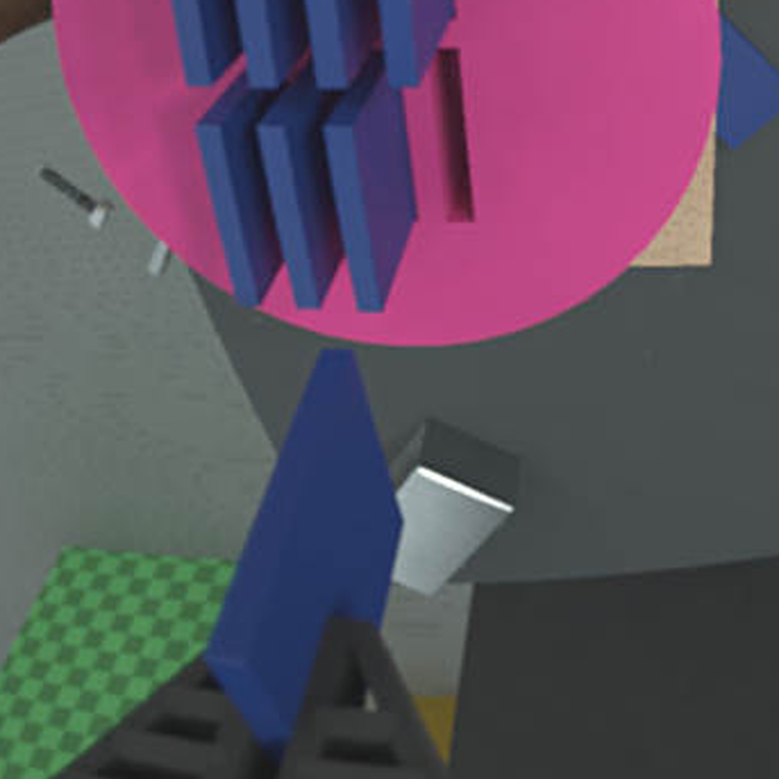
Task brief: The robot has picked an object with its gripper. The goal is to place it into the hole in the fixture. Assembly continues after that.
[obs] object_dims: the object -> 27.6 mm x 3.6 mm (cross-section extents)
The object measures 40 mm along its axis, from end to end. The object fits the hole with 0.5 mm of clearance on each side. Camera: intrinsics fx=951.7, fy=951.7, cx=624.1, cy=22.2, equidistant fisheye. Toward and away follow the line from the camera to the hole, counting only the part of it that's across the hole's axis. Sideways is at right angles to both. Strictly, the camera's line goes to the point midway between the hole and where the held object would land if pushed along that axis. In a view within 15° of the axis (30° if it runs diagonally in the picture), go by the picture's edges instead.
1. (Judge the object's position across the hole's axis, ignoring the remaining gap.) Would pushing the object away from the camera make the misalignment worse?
Yes

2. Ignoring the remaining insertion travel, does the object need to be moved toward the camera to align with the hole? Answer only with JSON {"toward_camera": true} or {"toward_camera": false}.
{"toward_camera": true}

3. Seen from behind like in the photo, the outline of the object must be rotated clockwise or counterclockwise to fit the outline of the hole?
clockwise
